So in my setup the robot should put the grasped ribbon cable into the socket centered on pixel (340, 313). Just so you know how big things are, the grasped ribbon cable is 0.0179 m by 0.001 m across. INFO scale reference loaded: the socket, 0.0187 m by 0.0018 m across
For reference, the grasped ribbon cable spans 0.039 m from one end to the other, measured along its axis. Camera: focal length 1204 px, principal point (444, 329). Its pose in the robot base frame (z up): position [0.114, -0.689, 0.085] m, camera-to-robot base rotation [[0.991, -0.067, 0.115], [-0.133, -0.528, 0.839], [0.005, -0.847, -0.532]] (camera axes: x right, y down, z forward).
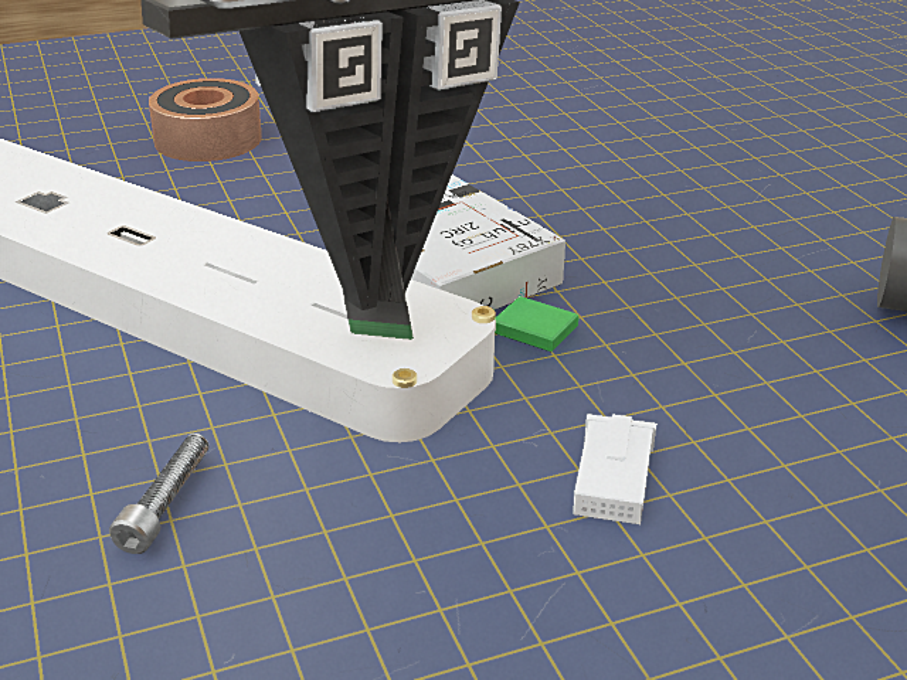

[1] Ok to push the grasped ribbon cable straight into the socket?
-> No. Swing the grasped ribbon cable's tail end 8 degrees right and 8 degrees closer to the camera, pivoting on its tip. Roll it 6 degrees clockwise, as seen from its tail end. Move the grasped ribbon cable 10 mm left and 14 mm farther from the camera. Then guide it straight in.
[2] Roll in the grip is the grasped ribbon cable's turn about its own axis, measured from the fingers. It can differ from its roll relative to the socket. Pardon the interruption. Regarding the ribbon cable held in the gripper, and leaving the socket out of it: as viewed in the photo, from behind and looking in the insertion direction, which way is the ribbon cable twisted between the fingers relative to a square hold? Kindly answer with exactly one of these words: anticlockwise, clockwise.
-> anticlockwise
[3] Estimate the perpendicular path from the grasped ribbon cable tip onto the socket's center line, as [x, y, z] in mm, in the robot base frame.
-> [-9.3, 14.9, 0.0]
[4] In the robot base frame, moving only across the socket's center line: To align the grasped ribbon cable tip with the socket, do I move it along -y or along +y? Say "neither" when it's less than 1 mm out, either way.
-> +y
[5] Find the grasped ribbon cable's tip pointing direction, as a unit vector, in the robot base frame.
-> [0.14, -0.14, -0.98]
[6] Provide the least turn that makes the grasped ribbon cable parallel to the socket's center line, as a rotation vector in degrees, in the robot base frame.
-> [8, 8, 0]
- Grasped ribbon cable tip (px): (381, 335)
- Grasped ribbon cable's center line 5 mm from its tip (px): (378, 317)
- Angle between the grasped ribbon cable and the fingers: 11 degrees
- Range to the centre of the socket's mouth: 31.2 cm
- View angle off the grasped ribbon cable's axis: 65 degrees
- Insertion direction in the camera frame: [0.00, 0.85, 0.53]
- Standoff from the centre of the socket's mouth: 2 mm
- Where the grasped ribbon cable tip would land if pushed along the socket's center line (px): (381, 342)
